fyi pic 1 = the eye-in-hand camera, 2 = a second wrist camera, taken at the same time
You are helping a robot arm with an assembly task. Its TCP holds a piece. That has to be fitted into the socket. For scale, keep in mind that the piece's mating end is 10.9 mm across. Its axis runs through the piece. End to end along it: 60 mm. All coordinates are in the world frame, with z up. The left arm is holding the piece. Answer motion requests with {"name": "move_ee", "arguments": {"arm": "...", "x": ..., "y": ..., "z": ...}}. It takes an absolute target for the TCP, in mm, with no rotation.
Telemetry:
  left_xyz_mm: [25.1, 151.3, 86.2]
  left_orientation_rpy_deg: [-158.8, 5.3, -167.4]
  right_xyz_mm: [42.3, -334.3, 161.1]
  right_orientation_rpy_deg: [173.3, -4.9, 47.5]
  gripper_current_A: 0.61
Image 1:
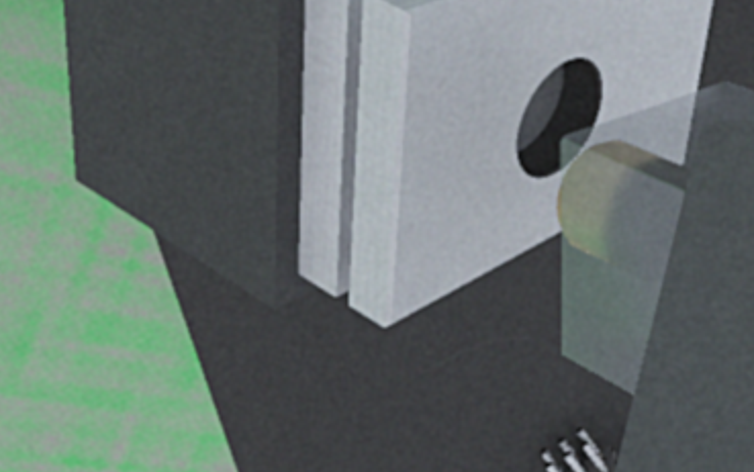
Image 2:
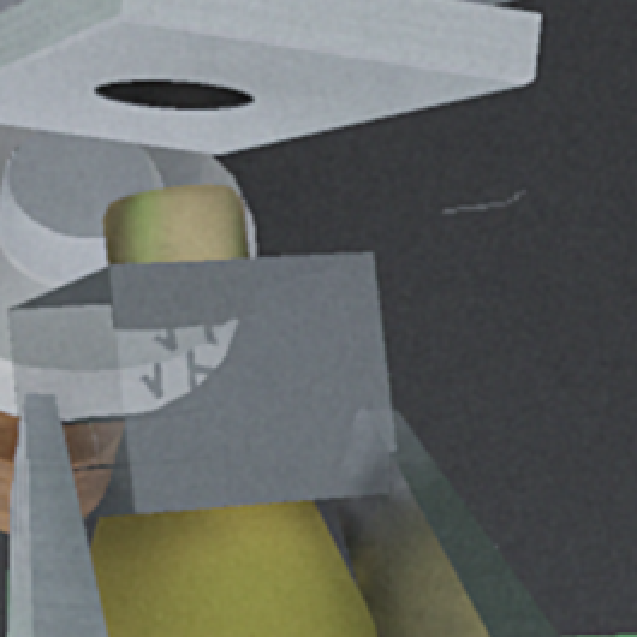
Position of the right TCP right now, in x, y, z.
[42.3, -334.3, 161.1]

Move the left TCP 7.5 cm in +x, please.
{"name": "move_ee", "arguments": {"arm": "left", "x": 100.1, "y": 151.3, "z": 86.2}}

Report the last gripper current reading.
0.61 A
